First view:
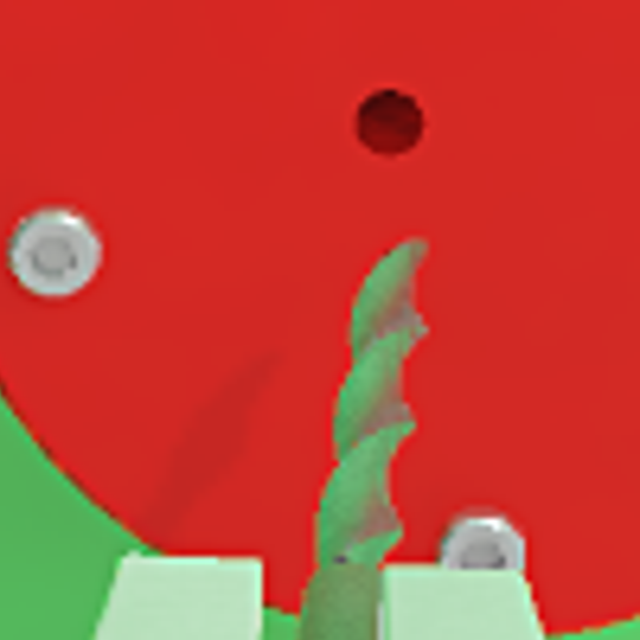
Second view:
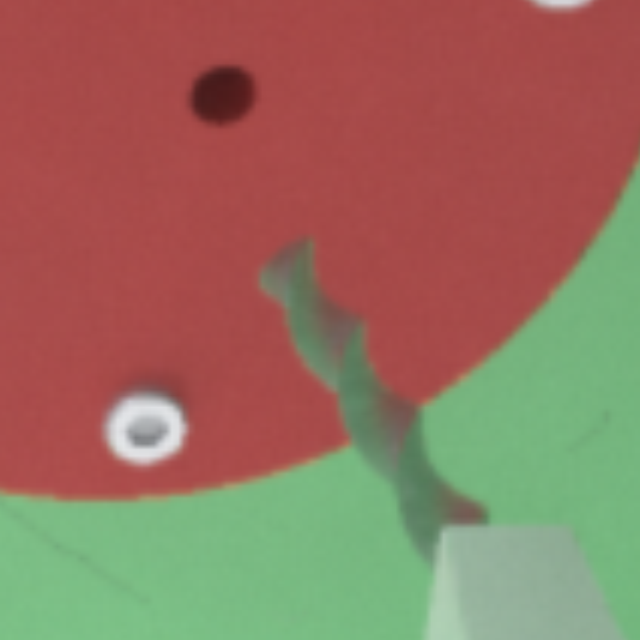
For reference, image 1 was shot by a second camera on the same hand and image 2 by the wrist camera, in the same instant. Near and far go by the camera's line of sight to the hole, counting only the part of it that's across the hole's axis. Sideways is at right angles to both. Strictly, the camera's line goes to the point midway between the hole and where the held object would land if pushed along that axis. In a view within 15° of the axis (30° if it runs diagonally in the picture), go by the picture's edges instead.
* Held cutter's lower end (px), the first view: [397, 264]
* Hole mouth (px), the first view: [389, 123]
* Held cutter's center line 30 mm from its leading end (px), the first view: [359, 535]
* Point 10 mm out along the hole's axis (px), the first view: [392, 181]
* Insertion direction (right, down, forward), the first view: [0.02, -0.28, 0.96]
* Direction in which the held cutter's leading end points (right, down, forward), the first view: [0.10, -0.31, 0.94]
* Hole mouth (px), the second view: [223, 95]
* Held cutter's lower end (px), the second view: [286, 261]
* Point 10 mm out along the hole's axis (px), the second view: [249, 163]
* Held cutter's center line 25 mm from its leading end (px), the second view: [413, 467]
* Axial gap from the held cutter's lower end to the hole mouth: 23 mm
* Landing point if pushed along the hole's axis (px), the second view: [223, 96]
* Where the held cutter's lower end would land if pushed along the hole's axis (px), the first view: [389, 122]
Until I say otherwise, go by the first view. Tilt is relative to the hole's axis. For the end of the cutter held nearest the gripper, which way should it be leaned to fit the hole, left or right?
right
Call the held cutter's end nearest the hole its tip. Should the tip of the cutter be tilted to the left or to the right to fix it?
The tip should be tilted to the left.
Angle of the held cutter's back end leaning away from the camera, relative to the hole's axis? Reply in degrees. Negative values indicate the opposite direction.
2
